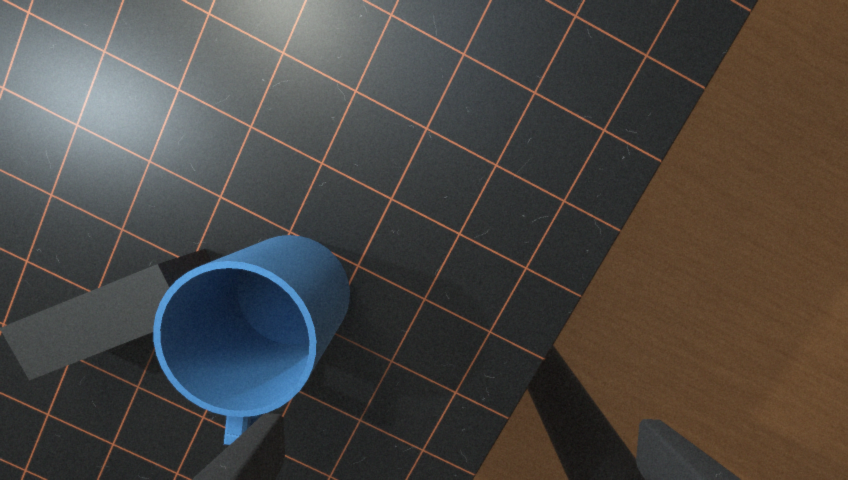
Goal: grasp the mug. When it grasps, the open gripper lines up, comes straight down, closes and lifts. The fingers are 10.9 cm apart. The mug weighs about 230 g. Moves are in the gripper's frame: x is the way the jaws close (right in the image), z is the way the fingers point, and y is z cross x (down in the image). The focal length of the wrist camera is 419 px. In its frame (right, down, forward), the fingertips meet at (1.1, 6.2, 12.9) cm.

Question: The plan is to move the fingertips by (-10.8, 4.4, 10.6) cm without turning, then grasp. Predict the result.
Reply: It's held firmly, and lifts cleanly.

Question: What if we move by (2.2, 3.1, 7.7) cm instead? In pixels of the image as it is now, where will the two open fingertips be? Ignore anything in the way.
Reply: (382, 399) and (600, 402)

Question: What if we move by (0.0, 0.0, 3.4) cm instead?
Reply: (314, 382) and (594, 386)

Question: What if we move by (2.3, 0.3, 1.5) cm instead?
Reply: (364, 418) and (680, 423)
